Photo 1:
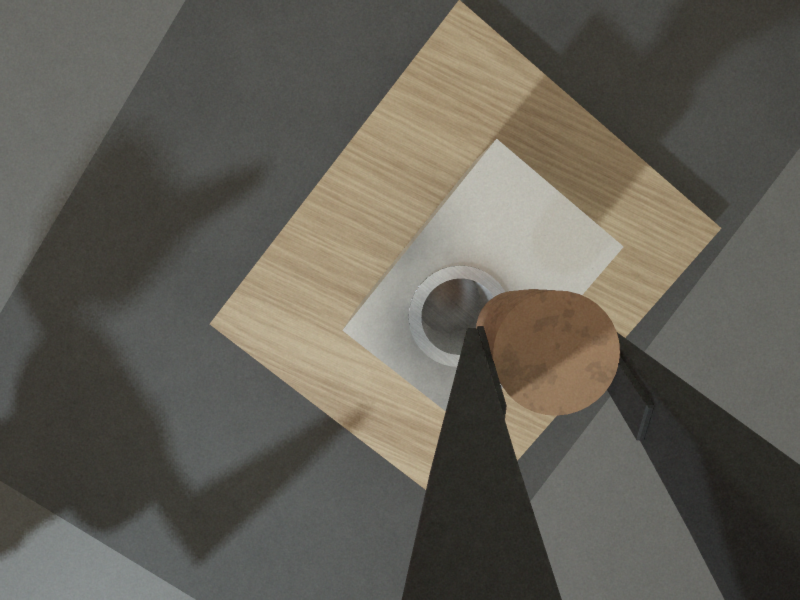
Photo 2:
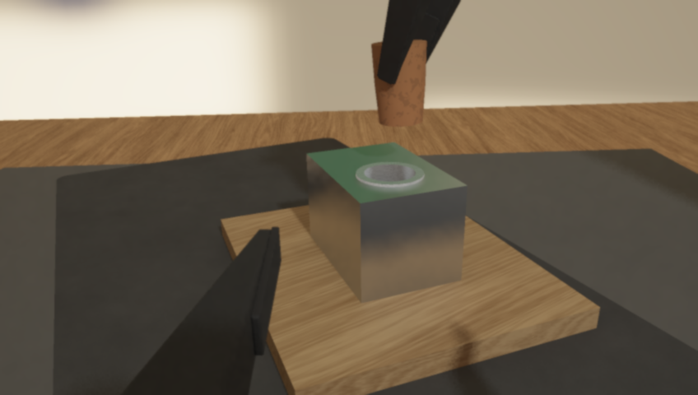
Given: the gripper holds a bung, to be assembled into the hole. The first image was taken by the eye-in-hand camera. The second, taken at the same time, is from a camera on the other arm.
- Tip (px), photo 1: (514, 328)
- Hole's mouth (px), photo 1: (460, 317)
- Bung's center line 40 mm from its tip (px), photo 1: (552, 351)
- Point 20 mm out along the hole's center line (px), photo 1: (467, 326)
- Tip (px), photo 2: (400, 121)
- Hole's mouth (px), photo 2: (389, 172)
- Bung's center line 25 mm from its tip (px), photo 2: (399, 76)
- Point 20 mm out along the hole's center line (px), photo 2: (390, 138)
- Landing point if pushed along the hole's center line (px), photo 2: (400, 165)
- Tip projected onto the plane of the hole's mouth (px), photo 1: (498, 316)

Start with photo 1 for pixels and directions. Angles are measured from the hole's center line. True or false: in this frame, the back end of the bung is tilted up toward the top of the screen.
True

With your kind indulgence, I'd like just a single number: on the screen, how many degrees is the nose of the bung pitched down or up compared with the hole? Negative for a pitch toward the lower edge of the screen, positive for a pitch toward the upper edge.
-3°

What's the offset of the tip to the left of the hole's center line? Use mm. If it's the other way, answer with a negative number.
-14.4

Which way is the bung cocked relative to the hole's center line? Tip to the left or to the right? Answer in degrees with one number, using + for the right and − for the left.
0

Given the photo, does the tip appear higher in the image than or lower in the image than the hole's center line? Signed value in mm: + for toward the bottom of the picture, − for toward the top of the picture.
-0.3

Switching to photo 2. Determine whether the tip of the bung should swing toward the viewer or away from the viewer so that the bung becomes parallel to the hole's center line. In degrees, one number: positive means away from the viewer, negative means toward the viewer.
+1

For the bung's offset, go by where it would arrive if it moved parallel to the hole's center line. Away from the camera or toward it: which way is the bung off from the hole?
away
